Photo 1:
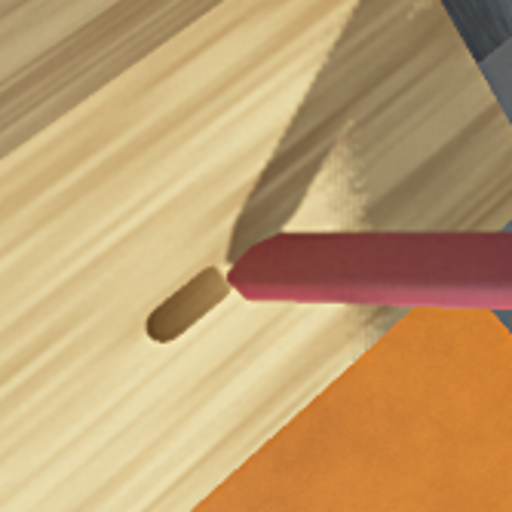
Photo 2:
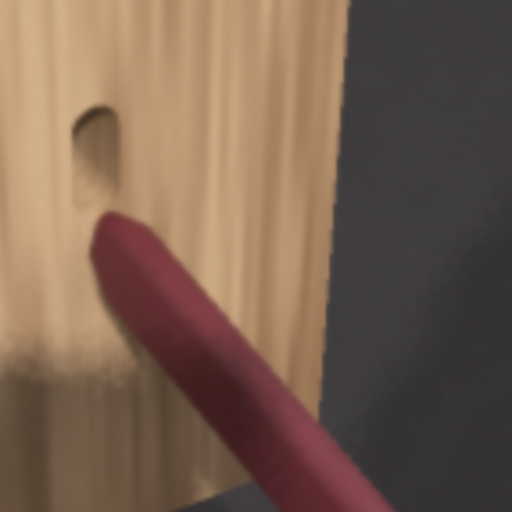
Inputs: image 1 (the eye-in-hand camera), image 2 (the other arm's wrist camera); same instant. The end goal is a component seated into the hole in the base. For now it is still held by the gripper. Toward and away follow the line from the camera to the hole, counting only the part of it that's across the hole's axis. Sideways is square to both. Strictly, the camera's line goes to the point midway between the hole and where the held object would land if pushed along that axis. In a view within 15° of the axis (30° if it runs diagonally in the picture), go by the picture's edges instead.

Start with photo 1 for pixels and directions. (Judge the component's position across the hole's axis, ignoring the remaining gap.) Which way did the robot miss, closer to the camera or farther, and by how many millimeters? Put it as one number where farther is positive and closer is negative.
+2 mm
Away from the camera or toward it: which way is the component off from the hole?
away
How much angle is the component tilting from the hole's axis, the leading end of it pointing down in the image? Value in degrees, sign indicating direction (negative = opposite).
+18
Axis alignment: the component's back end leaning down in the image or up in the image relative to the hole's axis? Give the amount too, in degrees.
18 degrees up
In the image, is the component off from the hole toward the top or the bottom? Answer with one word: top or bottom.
top
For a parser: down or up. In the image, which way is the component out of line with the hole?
up
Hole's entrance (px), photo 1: (190, 303)
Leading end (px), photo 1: (245, 265)
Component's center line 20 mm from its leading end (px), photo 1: (371, 267)
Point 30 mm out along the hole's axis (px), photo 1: (346, 392)
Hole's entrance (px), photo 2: (95, 161)
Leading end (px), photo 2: (102, 234)
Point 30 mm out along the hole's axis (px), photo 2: (277, 336)
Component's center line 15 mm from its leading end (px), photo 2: (198, 348)
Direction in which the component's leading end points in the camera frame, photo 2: [-0.60, -0.71, 0.38]
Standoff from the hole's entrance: 1 mm
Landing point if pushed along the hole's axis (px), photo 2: (96, 228)
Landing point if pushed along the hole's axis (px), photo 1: (240, 262)
